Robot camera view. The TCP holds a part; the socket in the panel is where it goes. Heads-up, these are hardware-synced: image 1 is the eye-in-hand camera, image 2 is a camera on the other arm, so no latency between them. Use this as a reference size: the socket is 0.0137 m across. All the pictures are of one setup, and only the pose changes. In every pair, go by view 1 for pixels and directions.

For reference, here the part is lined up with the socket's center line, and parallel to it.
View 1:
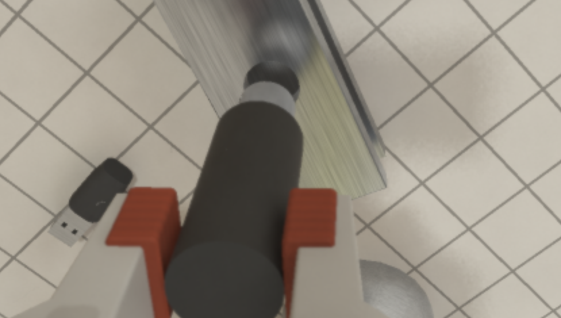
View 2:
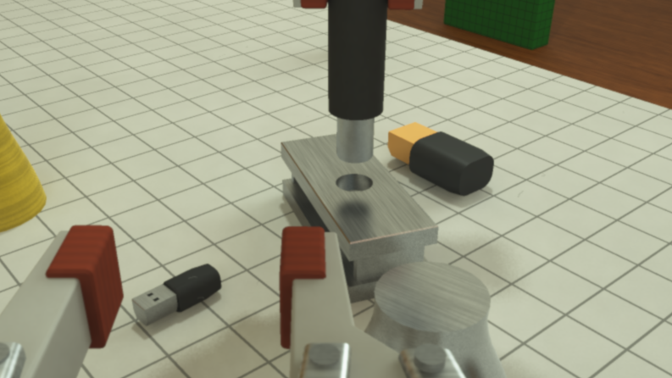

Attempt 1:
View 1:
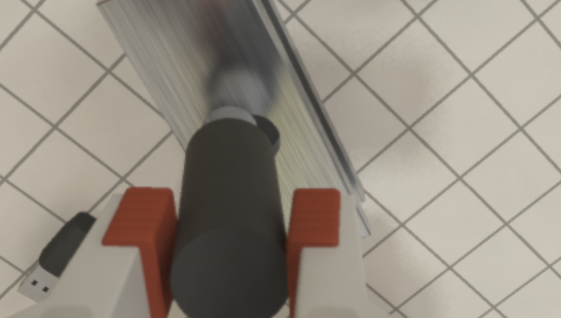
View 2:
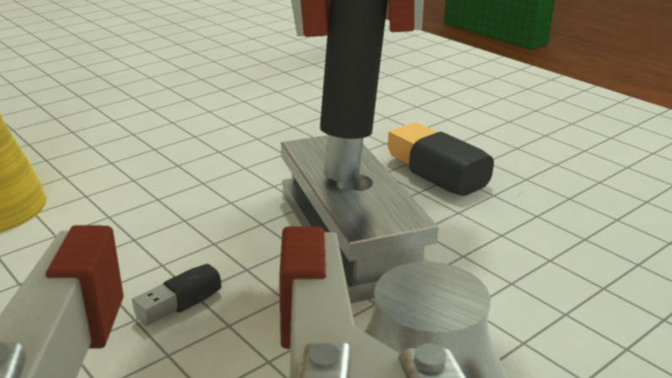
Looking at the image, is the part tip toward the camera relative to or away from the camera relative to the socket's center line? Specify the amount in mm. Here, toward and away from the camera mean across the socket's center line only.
toward, 2.0 mm
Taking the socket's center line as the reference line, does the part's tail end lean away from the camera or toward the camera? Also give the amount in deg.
toward, 7°
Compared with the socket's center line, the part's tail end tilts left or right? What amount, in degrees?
right, 3°
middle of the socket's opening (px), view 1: (251, 140)
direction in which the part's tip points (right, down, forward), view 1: [-0.17, -0.42, 0.89]
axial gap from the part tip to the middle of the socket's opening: 1.4 mm
